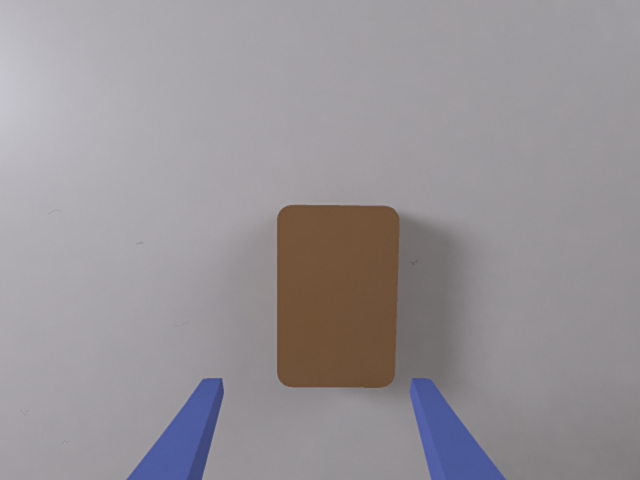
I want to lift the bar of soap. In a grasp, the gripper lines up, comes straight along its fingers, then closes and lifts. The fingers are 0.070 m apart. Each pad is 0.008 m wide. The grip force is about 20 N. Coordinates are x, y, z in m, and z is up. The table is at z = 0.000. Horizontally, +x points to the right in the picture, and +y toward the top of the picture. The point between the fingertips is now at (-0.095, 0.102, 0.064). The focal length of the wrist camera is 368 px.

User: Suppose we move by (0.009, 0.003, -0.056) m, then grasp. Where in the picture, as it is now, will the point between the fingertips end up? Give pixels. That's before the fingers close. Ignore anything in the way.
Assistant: (334, 327)

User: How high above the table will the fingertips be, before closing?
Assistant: 0.008 m

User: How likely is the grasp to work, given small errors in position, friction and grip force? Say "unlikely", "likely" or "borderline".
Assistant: likely
